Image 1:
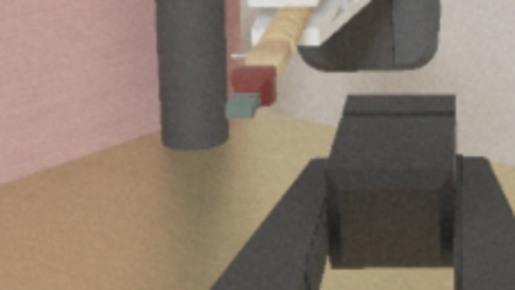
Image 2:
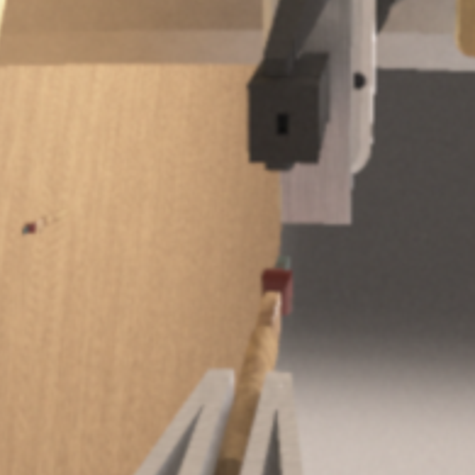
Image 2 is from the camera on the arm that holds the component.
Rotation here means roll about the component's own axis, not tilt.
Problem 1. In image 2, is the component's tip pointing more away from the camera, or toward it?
Away
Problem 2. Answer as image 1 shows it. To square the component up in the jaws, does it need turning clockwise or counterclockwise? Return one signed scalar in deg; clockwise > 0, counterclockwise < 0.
0.0
